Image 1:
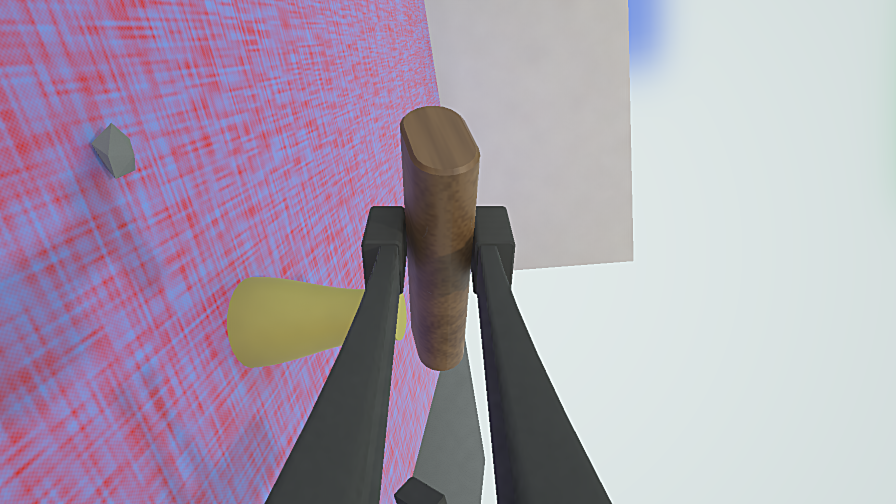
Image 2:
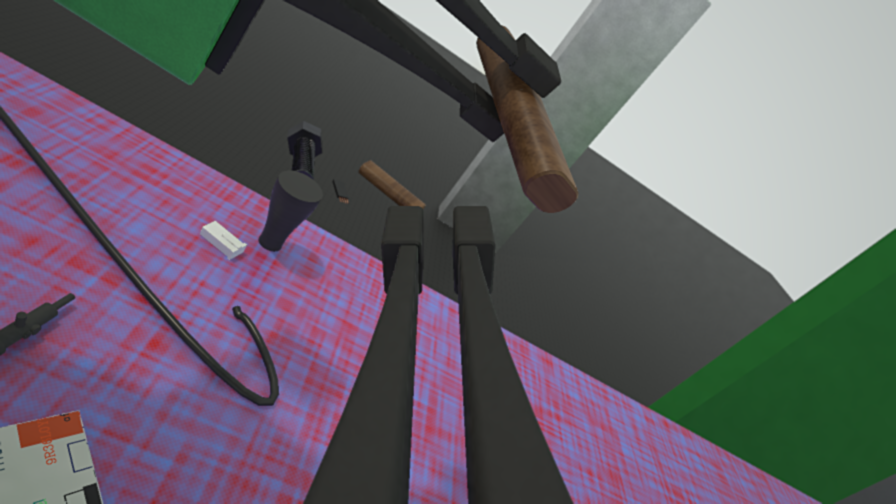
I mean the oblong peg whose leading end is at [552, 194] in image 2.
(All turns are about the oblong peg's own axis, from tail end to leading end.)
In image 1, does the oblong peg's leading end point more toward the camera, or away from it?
away
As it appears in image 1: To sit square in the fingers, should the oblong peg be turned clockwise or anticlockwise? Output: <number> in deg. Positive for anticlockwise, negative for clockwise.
-14
